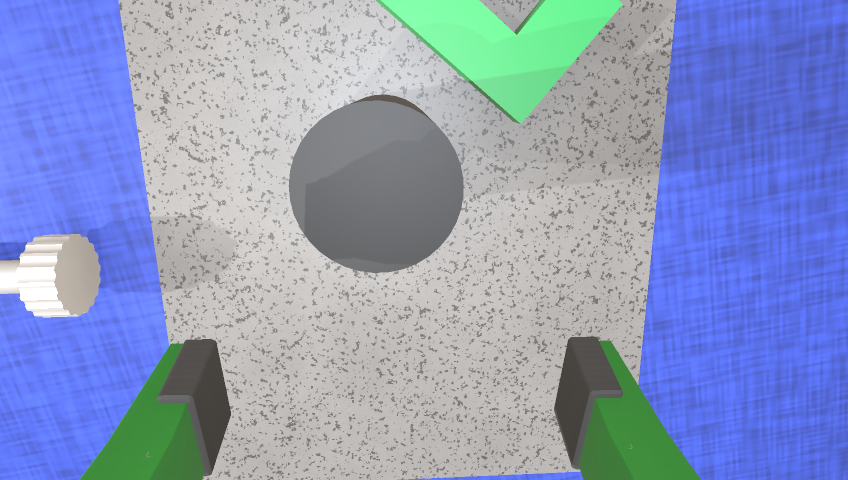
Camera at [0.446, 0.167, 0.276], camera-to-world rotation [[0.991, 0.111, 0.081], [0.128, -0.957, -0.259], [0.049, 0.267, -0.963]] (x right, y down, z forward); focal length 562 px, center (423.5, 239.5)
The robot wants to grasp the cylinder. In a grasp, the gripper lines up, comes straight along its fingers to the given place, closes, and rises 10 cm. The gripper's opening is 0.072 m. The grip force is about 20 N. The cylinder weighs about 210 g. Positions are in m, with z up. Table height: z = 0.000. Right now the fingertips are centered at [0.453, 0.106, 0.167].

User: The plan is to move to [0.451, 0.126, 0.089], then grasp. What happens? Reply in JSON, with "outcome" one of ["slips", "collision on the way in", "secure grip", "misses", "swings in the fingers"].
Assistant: {"outcome": "secure grip"}

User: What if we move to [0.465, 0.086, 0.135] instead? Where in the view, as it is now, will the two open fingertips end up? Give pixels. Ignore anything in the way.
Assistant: [302, 390] and [557, 387]

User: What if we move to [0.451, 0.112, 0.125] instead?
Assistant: [261, 285] and [516, 284]

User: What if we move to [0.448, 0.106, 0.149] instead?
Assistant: [228, 339] and [523, 337]

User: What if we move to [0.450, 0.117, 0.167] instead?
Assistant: [211, 331] and [555, 329]

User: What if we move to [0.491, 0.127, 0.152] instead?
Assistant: [414, 282] and [714, 281]

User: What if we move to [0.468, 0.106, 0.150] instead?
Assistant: [308, 348] and [598, 346]

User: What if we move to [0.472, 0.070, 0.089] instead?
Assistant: [336, 366] and [531, 364]
